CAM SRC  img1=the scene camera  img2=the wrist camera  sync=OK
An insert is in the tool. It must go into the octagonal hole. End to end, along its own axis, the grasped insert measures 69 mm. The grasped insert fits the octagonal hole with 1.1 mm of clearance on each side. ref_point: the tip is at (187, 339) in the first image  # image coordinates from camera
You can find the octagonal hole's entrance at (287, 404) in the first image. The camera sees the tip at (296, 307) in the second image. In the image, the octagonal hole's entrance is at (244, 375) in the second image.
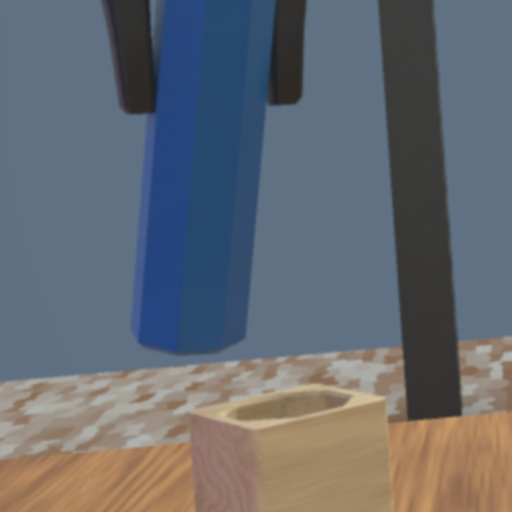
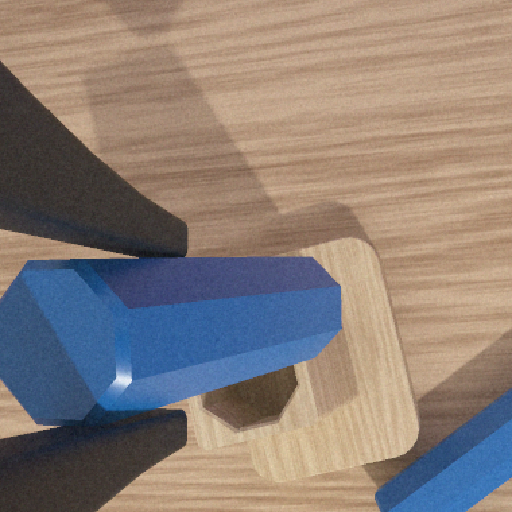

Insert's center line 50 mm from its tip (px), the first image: (209, 83)
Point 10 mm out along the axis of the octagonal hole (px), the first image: (283, 351)
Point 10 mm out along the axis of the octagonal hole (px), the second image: (231, 378)
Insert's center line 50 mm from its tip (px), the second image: (149, 330)
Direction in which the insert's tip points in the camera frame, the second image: [0.36, -0.08, 0.93]
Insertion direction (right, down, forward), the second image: [0.16, 0.02, 0.99]
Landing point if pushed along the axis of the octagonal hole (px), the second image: (309, 309)
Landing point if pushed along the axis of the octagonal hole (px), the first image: (192, 405)
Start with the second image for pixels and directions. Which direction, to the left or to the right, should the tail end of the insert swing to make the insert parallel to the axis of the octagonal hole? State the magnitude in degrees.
Right, 12 degrees
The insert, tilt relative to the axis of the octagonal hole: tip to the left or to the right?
Right
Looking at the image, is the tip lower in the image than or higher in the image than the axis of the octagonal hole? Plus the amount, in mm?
Higher, 14.4 mm
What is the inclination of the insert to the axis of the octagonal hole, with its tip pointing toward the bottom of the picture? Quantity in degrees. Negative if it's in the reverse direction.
-6
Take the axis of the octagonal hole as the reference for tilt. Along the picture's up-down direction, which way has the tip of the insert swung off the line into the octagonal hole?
Upward
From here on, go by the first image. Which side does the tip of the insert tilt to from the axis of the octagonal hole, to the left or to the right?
Left
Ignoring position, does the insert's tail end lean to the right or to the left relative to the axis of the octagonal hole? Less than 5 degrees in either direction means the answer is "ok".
Right
